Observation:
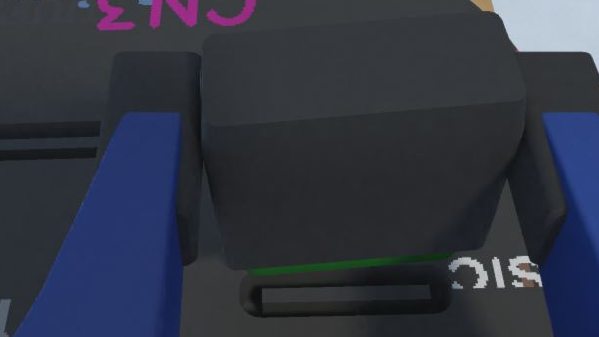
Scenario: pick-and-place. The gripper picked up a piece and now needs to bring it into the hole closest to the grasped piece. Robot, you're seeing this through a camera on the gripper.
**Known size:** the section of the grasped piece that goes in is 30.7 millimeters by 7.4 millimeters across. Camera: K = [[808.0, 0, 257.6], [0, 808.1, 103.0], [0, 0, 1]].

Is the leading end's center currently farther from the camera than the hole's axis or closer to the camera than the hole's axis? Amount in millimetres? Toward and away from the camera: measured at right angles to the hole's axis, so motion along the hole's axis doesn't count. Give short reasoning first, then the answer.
Leading end at (347, 244), hole at (345, 290)
Gap along the axis ≈ 8.8 mm
Pushed straight in, it lands at (345, 274)
Its miss has a component of 16.6 px farther from the camera
Scale that way ≈ 6.17 px/mm
Offset = 16.6 / 6.17 = 2.7 mm
Answer: farther, 2.7 mm
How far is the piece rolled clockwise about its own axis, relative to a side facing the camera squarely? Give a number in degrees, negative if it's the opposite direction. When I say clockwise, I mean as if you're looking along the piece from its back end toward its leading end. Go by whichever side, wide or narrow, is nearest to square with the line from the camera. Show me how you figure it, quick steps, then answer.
Across its leading end, its midline runs from (238, 253) to (456, 235)
Square to the camera, that would run from (239, 235) to (459, 253)
So it's rolled about 11° counterclockwise
Answer: -11
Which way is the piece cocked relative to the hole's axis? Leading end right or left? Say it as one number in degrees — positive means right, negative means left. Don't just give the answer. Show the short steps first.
Leading end at (347, 244)
30 mm back along its center line: (355, 116)
If it were straight, that would be at (357, 109)
The difference has a component of 1.7 px left
At about 9.07 px/mm, that's 1.7 / 9.07 = 0.2 mm
Its back end leans asin(0.2 / 30) = 0° that way
Answer: 0
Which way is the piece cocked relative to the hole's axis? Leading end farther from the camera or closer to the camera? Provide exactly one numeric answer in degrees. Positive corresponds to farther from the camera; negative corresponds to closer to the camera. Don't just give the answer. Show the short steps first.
If it were straight, the piece would be seen about 30° from end-on
It's seen about 28° from end-on
Its back end leans 30 - 28 = 2° closer to the camera, so its leading end points farther from the camera
Answer: 2
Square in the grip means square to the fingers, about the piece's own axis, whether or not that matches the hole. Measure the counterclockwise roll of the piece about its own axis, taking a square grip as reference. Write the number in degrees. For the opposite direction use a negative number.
4
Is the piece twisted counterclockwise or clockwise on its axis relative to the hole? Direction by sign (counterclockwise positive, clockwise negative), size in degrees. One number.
3
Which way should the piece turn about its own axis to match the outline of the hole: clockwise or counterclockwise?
clockwise
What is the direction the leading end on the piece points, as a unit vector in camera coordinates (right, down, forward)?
[0.06, 0.61, 0.79]
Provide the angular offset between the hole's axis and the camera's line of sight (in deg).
27°
